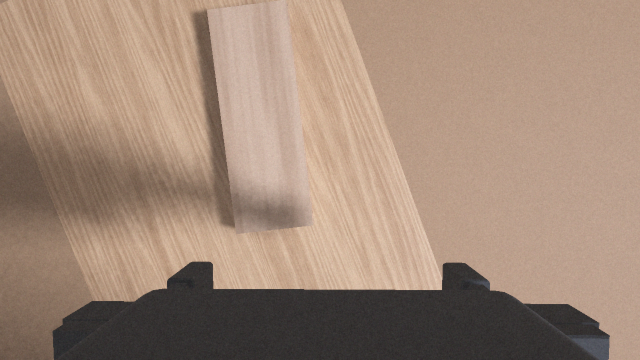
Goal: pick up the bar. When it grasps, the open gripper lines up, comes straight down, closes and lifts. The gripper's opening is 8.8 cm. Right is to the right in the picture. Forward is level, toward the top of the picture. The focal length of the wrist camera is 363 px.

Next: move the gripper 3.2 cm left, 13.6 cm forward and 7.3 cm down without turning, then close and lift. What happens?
It's held firmly, and lifts cleanly.

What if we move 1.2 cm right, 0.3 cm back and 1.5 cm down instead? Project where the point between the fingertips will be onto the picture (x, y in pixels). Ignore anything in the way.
(354, 282)

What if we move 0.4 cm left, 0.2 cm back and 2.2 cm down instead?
(318, 273)

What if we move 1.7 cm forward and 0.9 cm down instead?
(327, 238)

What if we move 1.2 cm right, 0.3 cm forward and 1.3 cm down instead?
(354, 269)

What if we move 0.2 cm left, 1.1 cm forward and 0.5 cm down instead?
(321, 256)
